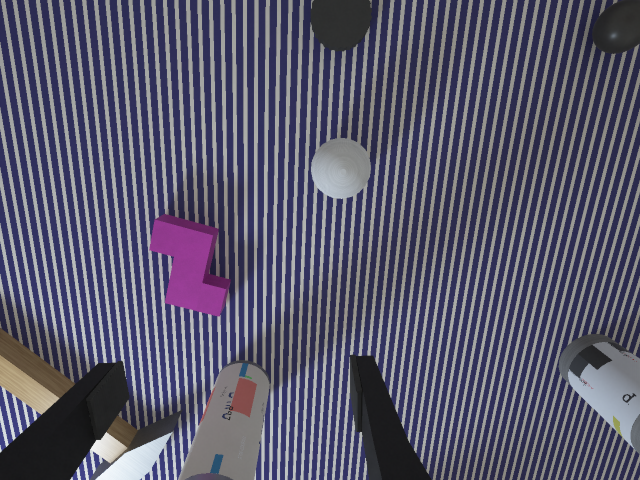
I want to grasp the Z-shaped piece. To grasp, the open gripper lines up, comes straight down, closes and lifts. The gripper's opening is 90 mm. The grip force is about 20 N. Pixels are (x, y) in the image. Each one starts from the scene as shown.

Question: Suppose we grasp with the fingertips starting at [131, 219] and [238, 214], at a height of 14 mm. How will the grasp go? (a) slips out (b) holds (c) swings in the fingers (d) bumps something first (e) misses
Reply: a

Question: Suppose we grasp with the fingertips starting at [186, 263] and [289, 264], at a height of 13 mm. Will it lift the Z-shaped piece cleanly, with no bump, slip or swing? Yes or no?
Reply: No

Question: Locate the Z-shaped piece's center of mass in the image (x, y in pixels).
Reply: [192, 265]
